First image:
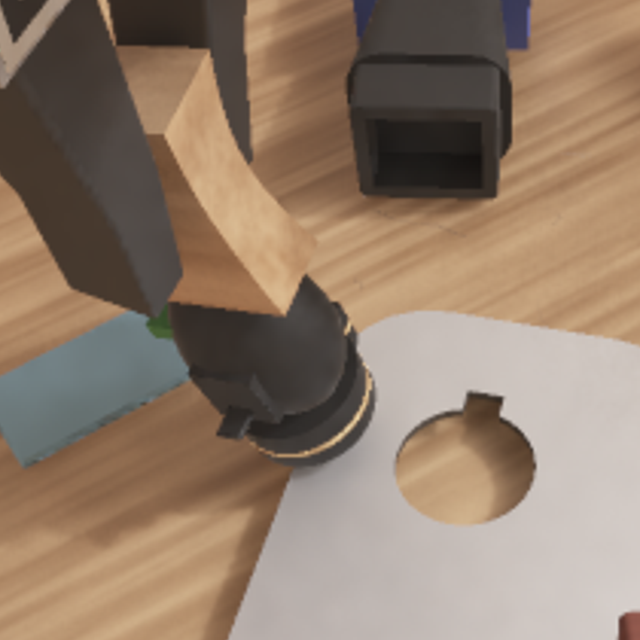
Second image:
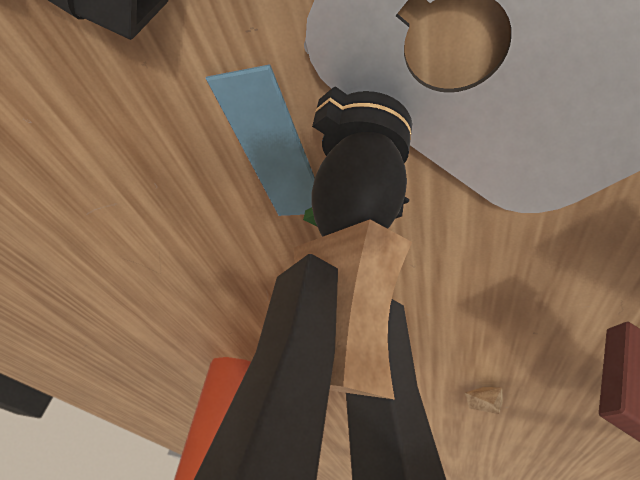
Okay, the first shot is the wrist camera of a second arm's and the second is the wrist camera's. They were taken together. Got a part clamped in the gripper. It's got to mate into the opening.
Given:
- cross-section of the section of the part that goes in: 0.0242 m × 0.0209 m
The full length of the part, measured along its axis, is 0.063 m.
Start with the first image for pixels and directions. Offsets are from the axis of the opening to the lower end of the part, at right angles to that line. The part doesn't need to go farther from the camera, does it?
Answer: No, it doesn't.

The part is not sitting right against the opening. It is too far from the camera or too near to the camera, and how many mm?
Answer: Too far from the camera, by 12 mm.

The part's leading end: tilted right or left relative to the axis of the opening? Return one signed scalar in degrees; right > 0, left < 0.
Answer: +14

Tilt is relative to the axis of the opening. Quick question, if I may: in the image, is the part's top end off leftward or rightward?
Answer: It is off 14° leftward.

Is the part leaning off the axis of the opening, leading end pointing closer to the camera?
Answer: no

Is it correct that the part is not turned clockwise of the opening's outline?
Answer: No

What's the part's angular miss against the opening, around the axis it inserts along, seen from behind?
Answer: 6 degrees clockwise

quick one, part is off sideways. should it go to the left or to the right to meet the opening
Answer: to the right
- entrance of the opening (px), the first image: (465, 465)
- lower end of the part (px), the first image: (313, 410)
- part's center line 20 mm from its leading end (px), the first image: (258, 333)
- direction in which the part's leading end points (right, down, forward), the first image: [0.25, 0.41, 0.88]
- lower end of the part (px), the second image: (369, 120)
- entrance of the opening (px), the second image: (455, 46)
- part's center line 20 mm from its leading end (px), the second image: (357, 189)
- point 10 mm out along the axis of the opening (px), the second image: (456, 72)
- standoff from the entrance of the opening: 3 mm
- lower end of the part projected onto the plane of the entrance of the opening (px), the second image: (371, 114)
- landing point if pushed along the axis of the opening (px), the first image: (316, 420)

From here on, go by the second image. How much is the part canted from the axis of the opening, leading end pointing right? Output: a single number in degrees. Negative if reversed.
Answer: +1
